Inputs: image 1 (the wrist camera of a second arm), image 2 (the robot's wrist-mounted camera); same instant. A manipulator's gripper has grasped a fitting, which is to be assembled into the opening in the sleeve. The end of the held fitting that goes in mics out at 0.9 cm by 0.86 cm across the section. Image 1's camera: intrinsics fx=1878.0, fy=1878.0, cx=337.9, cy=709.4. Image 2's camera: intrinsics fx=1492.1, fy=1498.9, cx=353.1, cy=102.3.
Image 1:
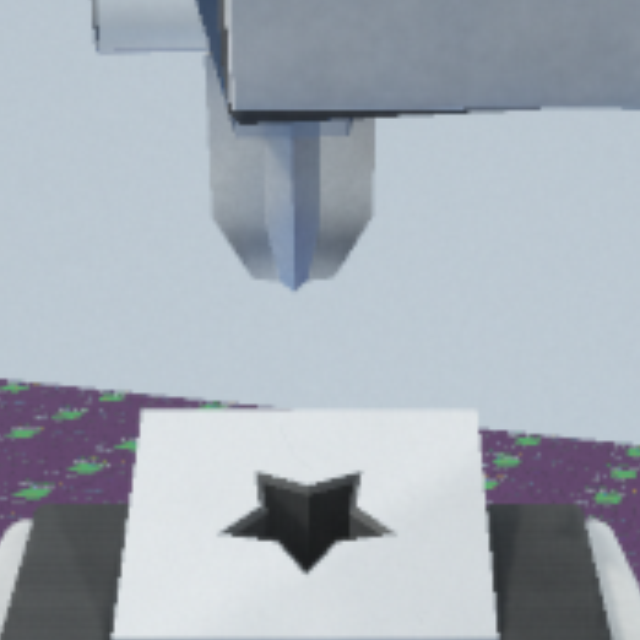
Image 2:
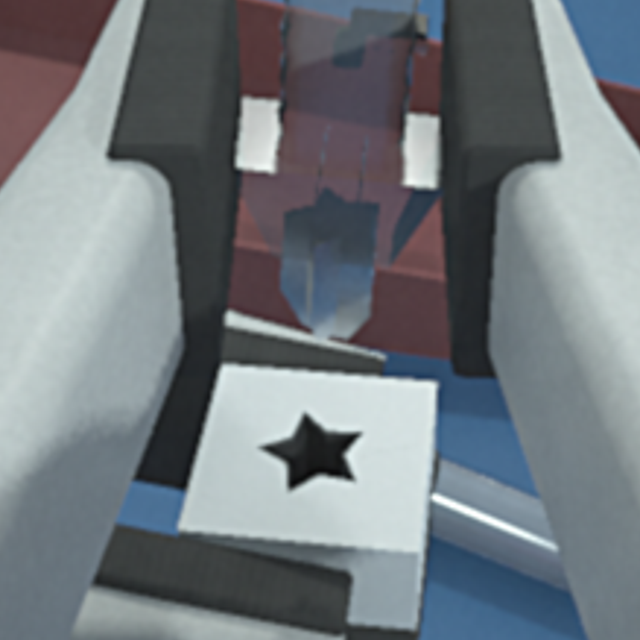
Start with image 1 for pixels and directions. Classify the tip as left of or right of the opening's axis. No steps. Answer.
left
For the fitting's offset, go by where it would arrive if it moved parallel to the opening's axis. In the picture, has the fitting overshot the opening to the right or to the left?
It has overshot to the left.
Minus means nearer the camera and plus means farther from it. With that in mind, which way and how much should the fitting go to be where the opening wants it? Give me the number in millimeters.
-2 mm
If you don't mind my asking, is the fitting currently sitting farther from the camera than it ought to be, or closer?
farther
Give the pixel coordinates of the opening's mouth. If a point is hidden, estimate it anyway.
(307, 516)
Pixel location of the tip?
(293, 272)
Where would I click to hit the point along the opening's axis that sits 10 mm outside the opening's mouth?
(305, 383)
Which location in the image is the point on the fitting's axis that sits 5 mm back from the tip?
(292, 191)
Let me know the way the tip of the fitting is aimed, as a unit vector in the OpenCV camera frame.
[0.00, 0.77, 0.64]
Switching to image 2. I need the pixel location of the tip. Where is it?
(328, 326)
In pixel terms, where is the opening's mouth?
(314, 452)
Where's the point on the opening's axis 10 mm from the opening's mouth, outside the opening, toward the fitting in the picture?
(312, 380)
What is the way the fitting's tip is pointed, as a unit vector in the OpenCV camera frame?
[-0.06, 0.83, 0.56]
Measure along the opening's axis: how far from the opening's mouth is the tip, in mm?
17 mm
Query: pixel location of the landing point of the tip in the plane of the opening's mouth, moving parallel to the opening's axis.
(329, 448)
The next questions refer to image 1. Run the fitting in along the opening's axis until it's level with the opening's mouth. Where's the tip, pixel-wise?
(297, 501)
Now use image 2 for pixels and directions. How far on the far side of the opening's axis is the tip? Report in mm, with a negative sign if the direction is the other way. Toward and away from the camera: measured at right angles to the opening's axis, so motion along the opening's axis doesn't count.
0
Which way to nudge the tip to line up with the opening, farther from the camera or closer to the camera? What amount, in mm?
0 mm
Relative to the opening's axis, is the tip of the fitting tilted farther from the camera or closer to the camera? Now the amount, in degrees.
1° farther
